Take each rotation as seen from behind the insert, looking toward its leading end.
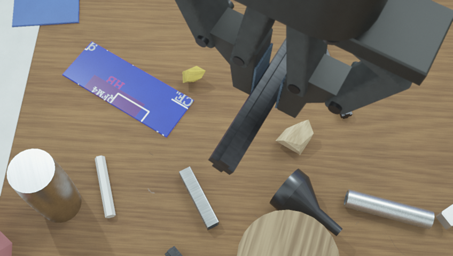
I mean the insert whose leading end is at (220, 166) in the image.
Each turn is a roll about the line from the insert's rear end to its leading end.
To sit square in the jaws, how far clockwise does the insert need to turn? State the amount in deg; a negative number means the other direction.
19
